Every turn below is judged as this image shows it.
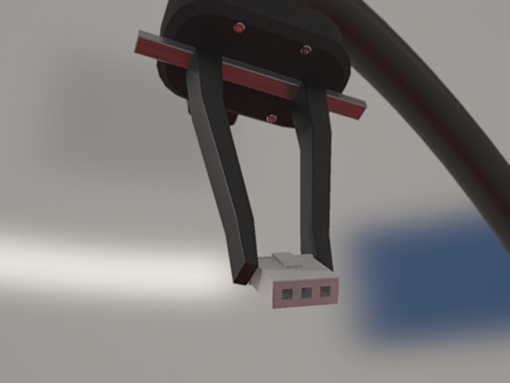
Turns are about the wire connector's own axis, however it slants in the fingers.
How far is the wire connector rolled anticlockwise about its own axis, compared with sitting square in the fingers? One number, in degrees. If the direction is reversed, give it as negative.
+14

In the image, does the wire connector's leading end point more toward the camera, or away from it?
toward

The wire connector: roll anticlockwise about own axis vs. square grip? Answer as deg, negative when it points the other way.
+14
